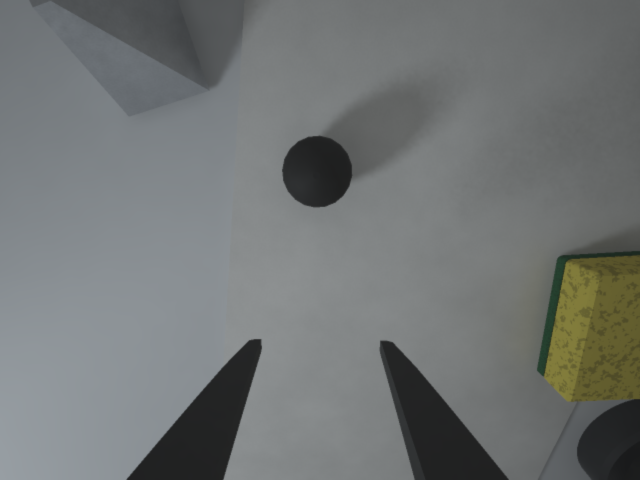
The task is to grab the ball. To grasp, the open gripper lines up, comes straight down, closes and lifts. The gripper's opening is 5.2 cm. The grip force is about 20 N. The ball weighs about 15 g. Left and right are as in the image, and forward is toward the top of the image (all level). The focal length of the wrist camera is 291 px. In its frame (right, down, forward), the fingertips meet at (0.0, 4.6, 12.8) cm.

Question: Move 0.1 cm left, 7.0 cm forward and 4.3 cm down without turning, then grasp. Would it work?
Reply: Yes.

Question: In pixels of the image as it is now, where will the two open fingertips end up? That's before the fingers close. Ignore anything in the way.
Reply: (268, 174) and (370, 175)

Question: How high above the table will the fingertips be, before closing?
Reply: 2.0 cm

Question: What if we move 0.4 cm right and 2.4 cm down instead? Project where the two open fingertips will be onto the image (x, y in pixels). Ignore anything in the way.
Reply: (277, 314) and (377, 315)

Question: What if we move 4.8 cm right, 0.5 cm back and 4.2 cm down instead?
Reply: (359, 306) and (449, 307)
